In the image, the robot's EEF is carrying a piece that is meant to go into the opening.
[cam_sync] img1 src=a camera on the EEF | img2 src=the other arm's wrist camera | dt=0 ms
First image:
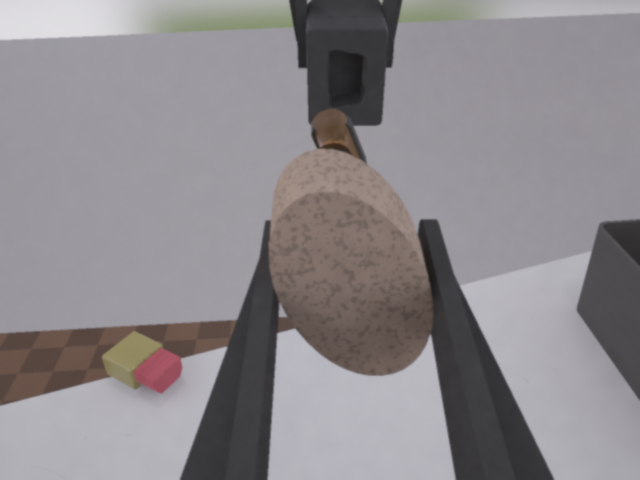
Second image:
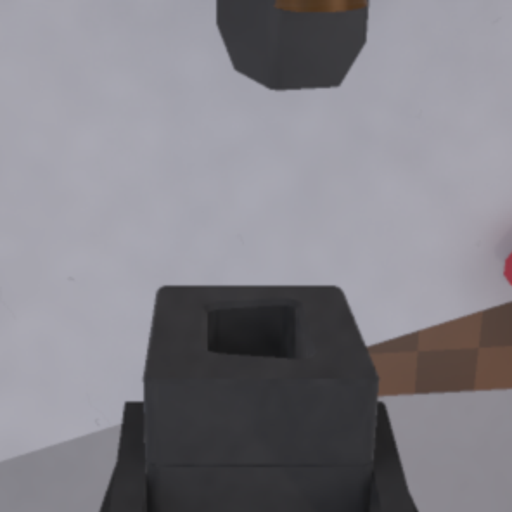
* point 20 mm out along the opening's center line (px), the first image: (348, 114)
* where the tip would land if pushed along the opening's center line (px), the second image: (275, 315)

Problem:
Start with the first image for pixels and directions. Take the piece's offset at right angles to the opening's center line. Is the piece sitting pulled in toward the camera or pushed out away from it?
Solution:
Pushed out away from the camera, 3 mm.

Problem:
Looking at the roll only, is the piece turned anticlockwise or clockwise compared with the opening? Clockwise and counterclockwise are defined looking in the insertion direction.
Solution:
anticlockwise

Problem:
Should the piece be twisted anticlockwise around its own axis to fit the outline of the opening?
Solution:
no
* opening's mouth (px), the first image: (346, 80)
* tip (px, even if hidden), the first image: (339, 137)
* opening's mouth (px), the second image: (254, 326)

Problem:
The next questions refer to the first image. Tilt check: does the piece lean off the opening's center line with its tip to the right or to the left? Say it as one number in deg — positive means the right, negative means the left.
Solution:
-1.2

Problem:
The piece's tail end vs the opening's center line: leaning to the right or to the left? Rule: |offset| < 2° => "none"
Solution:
none
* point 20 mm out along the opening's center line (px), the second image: (258, 139)

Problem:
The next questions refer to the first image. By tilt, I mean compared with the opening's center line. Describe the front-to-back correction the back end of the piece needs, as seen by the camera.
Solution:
Leaning away from the camera

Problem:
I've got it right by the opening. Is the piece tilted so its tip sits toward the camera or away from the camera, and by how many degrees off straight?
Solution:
Tip away from the camera, 7.5°
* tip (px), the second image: (282, 75)
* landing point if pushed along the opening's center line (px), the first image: (337, 91)
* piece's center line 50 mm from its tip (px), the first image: (349, 246)
